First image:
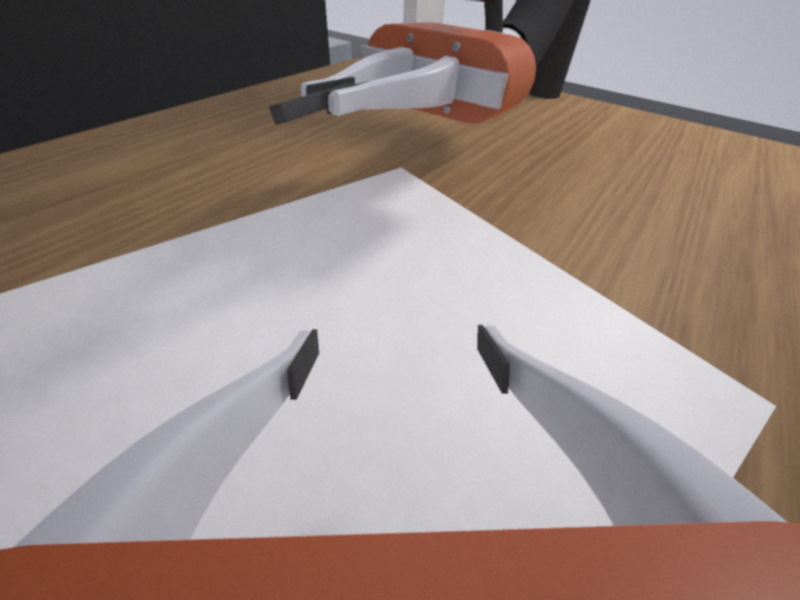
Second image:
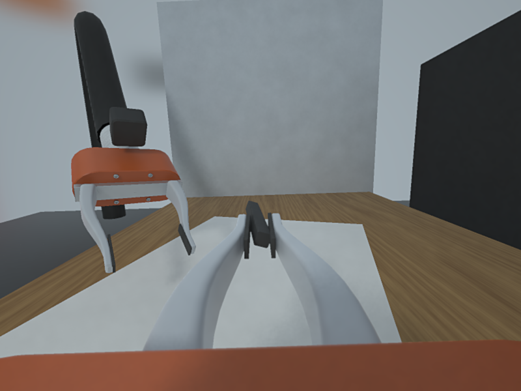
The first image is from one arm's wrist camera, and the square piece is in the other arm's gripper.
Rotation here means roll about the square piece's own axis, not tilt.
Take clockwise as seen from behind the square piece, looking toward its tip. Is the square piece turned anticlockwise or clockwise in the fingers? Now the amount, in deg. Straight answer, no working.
clockwise, 20°

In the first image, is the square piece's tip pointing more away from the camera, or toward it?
toward

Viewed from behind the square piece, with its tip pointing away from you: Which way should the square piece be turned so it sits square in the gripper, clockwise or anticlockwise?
anticlockwise

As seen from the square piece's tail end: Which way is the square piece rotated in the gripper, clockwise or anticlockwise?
clockwise

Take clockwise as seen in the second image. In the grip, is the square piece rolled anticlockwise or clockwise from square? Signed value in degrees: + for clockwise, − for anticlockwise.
20
